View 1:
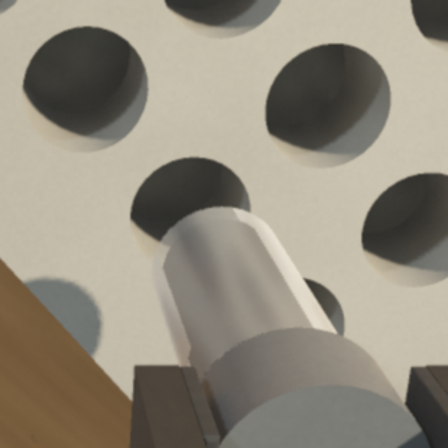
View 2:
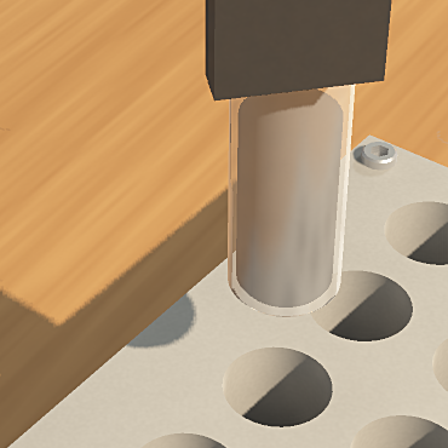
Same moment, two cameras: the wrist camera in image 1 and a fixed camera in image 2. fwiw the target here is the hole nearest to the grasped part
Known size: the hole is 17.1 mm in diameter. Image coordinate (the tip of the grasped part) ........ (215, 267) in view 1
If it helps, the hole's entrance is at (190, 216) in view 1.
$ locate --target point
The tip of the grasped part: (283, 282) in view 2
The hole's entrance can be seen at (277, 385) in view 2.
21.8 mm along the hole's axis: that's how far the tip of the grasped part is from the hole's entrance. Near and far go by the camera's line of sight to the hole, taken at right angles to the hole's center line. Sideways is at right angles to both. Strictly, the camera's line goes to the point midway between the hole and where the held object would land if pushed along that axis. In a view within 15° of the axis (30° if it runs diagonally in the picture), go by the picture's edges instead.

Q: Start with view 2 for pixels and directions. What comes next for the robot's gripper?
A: It's lined up and straight, so push it straight in.
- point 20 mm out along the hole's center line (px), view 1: (213, 264)
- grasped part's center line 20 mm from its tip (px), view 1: (245, 329)
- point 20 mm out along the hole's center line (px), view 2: (281, 291)
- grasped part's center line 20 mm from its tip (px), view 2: (287, 175)
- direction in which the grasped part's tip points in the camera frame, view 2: [0.06, 0.79, 0.61]
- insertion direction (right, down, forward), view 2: [0.06, 0.79, 0.61]
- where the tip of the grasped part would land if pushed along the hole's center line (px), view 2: (279, 385)
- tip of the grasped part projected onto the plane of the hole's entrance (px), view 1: (190, 214)
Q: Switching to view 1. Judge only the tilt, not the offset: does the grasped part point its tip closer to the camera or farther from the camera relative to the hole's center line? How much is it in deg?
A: 0 deg
